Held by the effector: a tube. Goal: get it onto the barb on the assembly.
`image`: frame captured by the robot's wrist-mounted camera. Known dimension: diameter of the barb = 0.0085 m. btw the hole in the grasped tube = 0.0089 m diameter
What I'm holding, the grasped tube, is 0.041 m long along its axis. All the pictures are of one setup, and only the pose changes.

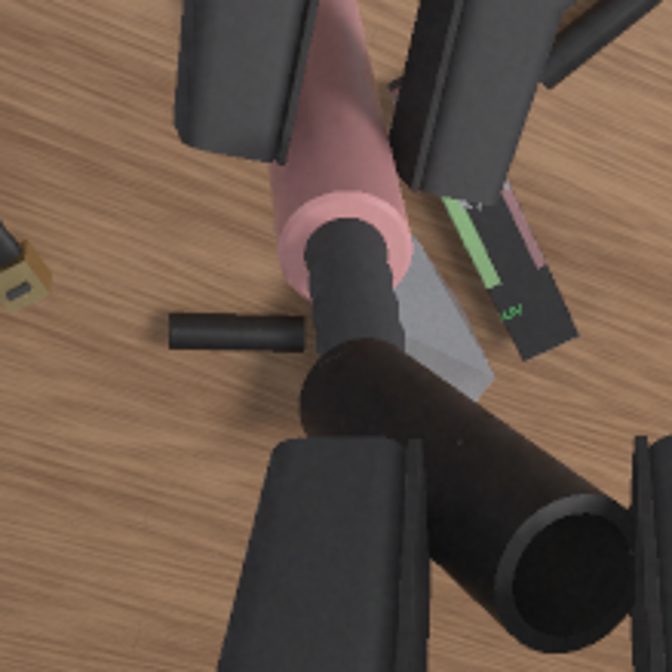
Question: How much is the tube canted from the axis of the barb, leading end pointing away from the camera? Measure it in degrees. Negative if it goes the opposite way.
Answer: 15
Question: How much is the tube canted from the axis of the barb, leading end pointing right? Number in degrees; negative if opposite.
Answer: -17
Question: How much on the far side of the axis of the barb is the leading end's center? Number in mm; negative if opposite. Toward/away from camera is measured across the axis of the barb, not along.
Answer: -1.3
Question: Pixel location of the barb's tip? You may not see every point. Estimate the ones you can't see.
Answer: (365, 372)
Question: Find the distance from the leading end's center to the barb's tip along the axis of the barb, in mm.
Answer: 6.0

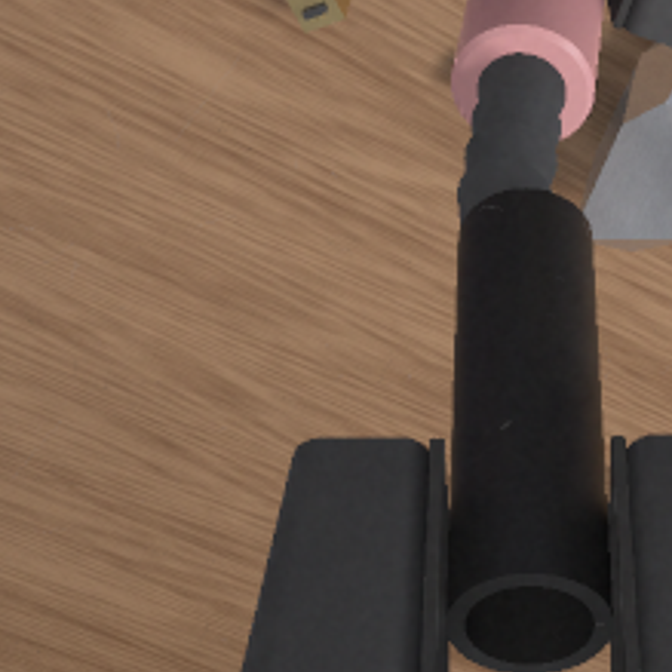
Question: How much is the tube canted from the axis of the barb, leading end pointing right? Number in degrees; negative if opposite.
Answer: -6
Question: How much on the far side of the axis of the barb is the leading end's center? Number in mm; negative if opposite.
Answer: -0.7
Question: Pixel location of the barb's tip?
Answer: (499, 233)
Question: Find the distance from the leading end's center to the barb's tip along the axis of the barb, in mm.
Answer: 1.2
